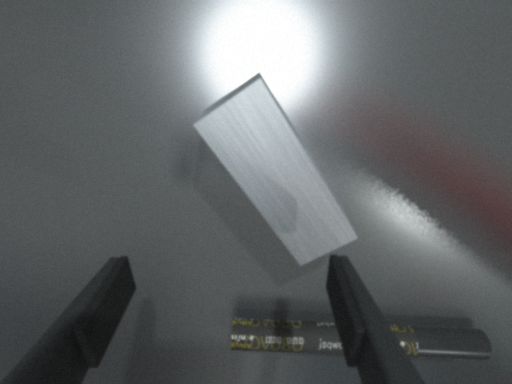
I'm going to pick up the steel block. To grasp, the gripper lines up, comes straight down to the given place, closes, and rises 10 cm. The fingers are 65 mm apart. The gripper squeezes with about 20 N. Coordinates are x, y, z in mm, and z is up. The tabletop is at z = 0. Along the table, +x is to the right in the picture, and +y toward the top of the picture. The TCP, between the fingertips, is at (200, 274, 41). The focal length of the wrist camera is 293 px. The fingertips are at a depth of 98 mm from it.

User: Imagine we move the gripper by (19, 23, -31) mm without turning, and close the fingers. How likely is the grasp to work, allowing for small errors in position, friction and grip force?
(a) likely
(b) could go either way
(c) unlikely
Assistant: a
